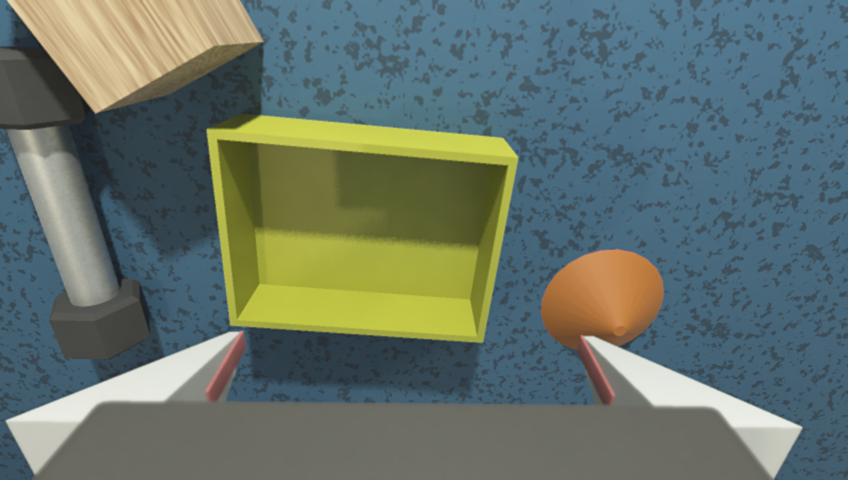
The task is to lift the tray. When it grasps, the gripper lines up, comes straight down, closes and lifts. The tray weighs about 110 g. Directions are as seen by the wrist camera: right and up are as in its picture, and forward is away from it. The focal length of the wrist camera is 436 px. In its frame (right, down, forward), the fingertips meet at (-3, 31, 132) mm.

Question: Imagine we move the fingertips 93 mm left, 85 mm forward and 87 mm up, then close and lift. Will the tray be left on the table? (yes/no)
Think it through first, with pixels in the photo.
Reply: Open fingertips: (127, 123) and (331, 128)
Their height above the table: 19 mm
Way in: a finger hits the tray at (324, 144).
Answer: yes

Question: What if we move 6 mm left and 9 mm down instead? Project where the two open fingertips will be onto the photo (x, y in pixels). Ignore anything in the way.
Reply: (226, 368) and (559, 372)

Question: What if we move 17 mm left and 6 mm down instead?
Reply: (188, 359) and (522, 362)

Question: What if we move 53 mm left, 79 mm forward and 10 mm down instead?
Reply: (203, 322) and (412, 325)
